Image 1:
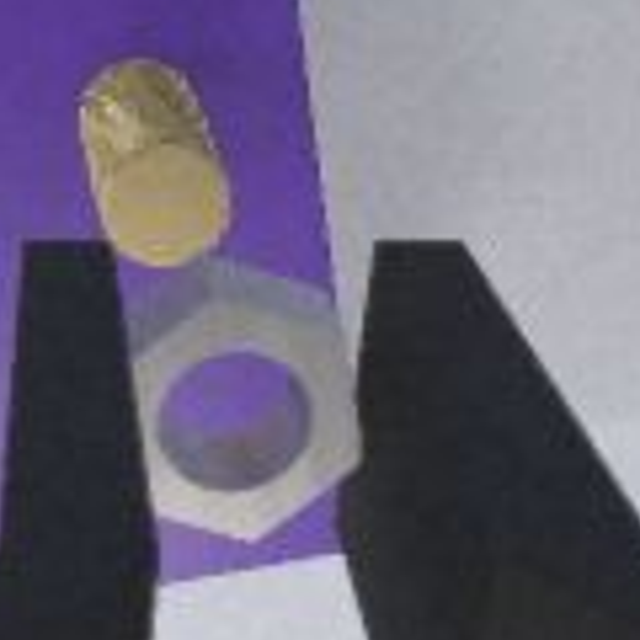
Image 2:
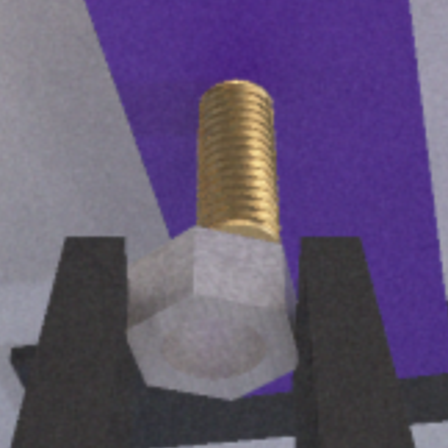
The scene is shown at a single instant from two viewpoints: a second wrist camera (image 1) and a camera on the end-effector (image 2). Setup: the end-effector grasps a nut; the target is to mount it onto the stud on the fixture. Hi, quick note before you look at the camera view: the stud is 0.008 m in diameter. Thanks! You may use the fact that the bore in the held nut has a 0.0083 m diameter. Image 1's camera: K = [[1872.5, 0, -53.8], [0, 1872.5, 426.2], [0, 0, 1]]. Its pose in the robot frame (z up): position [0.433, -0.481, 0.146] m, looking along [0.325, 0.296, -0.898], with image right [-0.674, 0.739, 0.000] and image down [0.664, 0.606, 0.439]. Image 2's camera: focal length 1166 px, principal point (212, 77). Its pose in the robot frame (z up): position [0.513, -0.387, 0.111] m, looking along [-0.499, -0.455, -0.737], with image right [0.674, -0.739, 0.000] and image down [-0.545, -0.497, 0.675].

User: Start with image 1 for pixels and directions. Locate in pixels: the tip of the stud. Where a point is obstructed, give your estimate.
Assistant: (166, 206)
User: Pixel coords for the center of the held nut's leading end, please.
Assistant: (217, 370)
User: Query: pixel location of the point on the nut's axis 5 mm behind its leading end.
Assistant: (229, 408)
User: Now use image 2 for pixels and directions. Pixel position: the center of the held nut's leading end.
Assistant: (213, 280)
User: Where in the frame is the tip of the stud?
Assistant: (238, 249)
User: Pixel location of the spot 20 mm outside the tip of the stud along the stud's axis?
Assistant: (242, 446)
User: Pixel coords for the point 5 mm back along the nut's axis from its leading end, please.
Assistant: (213, 330)
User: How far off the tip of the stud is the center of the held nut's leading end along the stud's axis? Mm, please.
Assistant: 9 mm
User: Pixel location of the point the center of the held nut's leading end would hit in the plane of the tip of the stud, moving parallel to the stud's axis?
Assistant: (213, 202)
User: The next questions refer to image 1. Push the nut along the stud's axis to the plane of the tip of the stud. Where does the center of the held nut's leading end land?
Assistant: (199, 311)
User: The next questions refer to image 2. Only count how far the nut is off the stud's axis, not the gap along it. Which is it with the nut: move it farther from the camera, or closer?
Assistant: Move it farther from the camera, 7 mm.
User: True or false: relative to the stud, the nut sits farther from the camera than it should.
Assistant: False
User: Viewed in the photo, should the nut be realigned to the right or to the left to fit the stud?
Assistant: Right
